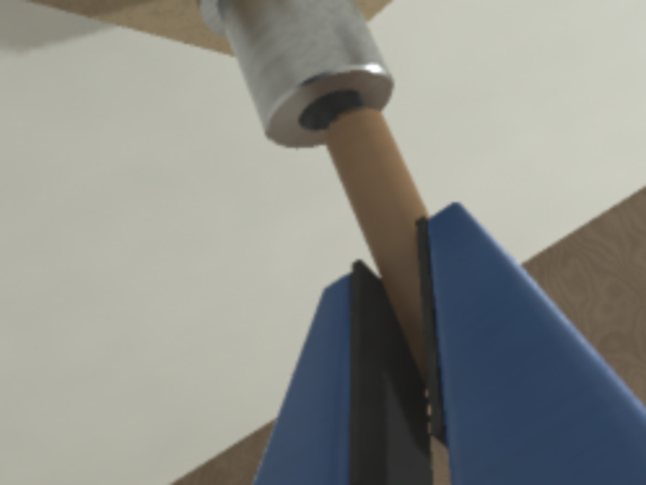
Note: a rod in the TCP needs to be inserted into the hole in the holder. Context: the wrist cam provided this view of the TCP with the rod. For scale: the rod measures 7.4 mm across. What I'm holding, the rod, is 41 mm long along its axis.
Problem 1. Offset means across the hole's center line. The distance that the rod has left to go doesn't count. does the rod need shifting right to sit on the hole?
no

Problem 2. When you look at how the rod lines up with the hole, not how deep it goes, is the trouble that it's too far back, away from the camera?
Yes

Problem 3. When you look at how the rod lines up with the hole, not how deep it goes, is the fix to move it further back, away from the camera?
No
